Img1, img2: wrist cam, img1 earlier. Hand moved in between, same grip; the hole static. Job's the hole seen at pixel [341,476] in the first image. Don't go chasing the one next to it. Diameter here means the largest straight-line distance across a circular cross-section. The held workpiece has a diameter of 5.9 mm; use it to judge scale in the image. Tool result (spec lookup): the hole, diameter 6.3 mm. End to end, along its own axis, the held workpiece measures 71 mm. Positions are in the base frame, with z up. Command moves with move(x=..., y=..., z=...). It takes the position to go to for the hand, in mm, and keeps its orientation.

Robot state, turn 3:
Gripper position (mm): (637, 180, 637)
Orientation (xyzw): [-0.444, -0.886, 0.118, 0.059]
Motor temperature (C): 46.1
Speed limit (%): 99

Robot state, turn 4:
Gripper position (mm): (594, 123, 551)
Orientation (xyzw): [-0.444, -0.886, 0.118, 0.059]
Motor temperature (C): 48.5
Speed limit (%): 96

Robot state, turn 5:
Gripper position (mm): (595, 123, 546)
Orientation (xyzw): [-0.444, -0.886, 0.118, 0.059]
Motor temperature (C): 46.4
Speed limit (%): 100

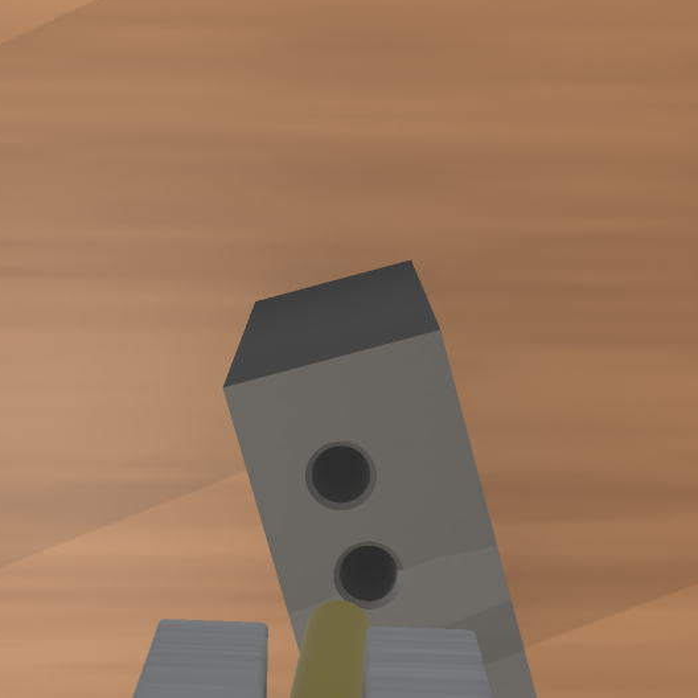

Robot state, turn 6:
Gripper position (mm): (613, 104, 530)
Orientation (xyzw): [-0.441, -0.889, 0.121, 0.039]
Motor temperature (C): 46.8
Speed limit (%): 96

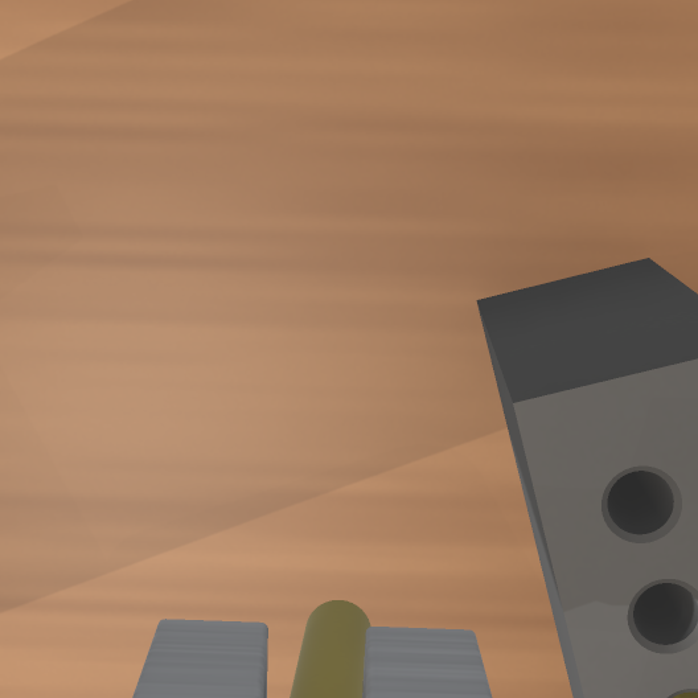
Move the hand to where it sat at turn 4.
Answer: move(x=594, y=123, z=551)
